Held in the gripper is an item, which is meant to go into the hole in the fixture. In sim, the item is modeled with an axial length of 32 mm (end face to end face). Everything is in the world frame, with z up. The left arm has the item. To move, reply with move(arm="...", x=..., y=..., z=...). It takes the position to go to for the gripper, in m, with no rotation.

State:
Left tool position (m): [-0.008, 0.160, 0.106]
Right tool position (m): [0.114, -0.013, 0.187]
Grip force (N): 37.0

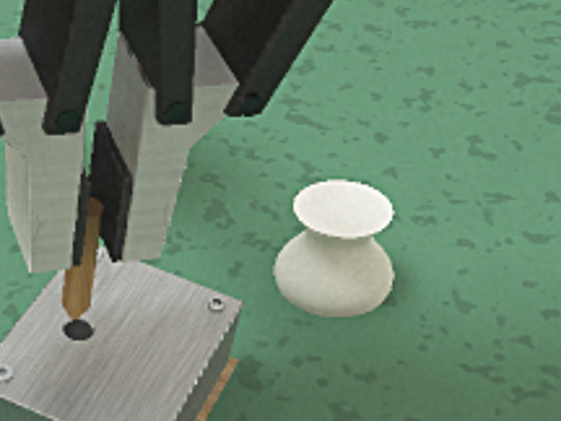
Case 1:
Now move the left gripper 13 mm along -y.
move(arm="left", x=-0.008, y=0.147, z=0.106)
